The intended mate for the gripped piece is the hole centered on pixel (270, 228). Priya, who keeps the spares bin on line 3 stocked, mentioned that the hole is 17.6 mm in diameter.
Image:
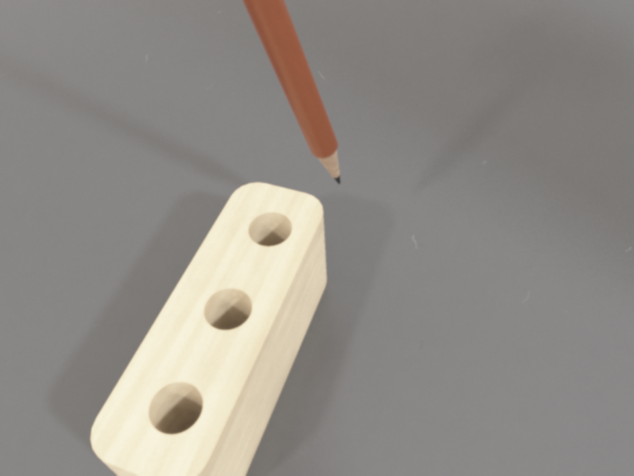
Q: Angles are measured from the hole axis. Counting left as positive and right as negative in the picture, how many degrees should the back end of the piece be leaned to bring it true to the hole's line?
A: -13°
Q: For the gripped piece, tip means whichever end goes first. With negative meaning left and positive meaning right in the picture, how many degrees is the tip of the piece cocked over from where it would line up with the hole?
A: 13°
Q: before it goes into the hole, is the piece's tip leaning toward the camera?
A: no
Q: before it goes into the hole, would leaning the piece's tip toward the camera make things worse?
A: no
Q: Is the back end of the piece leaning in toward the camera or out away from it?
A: toward
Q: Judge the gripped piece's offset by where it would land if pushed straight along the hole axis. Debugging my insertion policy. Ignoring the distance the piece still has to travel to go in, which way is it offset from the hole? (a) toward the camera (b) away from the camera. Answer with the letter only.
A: b
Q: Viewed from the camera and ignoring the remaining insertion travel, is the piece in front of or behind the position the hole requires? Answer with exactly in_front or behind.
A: behind
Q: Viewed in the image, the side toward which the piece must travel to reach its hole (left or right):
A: Left
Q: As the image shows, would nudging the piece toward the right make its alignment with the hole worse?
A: Yes
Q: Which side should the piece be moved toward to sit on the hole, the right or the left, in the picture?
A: left
